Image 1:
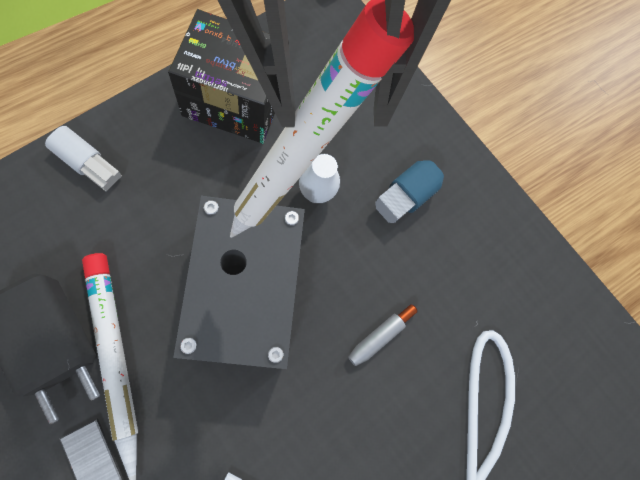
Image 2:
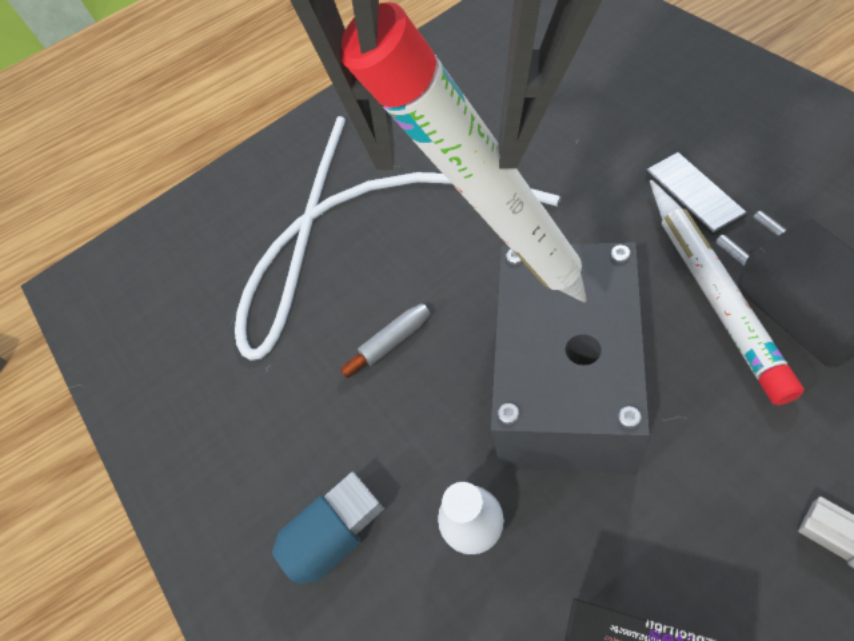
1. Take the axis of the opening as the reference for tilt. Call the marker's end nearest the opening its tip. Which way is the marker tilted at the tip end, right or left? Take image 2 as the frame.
Right
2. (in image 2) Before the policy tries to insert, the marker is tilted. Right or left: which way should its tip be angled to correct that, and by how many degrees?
Left, 17 degrees
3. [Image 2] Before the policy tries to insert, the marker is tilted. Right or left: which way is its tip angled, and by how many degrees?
Right, 17 degrees
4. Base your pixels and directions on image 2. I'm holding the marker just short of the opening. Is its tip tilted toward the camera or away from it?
Away from the camera.
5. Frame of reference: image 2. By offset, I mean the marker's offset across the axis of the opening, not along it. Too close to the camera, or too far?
Too close.
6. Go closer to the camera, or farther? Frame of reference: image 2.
Farther.
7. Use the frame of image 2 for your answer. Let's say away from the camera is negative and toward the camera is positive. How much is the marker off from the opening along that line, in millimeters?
+2.9 mm
